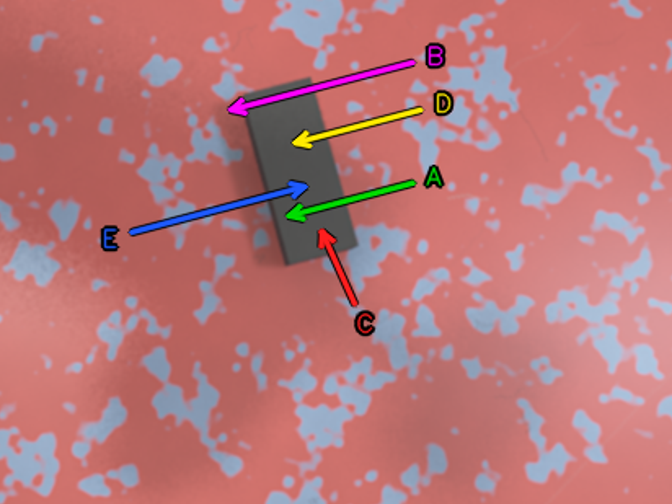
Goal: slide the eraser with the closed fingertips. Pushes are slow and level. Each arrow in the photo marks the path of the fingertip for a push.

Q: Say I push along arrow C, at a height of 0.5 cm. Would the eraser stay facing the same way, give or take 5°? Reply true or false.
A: true

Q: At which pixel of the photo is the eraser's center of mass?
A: [297, 173]

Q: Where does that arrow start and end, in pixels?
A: From [354, 303] to [322, 231]
